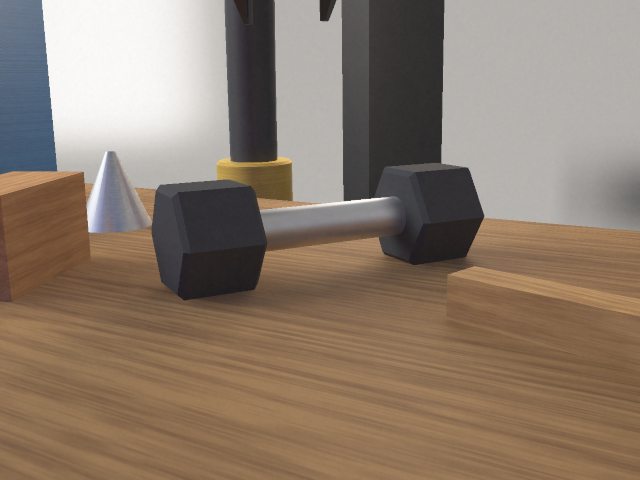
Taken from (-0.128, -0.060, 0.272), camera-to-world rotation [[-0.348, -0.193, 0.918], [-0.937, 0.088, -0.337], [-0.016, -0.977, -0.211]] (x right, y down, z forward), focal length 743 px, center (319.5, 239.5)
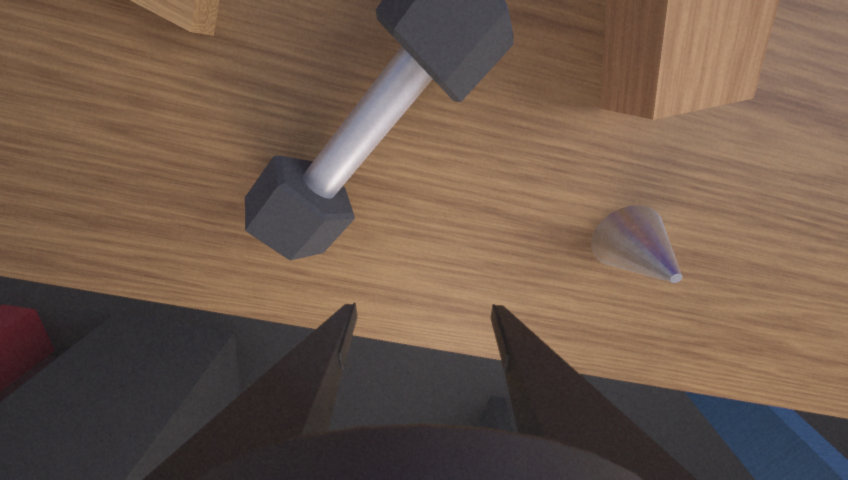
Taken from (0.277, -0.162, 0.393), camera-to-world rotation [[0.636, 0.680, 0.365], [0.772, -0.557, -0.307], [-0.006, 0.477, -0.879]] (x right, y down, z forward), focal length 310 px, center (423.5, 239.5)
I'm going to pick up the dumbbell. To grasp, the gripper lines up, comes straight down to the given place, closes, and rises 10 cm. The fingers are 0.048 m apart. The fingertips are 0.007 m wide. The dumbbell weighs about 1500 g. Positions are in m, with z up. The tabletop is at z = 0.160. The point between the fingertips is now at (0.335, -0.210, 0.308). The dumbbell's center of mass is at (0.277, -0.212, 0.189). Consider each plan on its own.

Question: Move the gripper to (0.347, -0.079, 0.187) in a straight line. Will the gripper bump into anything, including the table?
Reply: Yes.

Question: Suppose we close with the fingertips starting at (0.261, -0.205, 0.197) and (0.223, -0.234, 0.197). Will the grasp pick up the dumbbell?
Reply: No.

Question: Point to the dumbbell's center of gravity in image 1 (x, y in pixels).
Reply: (324, 223)
